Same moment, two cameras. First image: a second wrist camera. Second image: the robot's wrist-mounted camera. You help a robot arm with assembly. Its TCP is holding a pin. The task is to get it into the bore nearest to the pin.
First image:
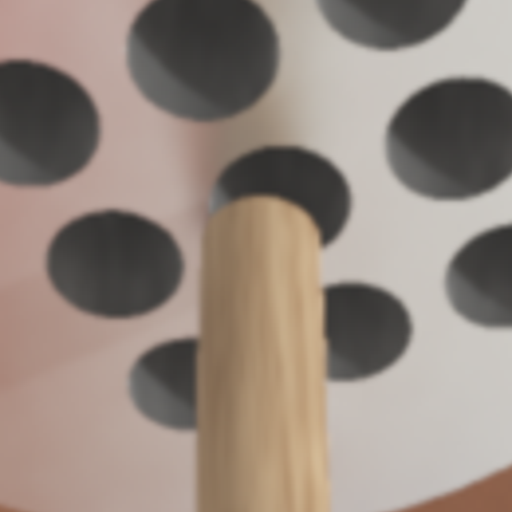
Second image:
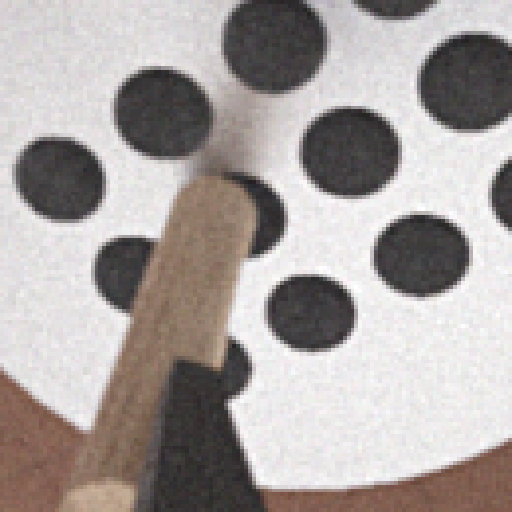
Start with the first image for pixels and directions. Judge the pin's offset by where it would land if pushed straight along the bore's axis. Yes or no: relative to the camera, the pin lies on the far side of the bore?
Yes
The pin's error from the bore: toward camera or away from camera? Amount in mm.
Away from camera, 2.8 mm.
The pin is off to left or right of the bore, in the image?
Left
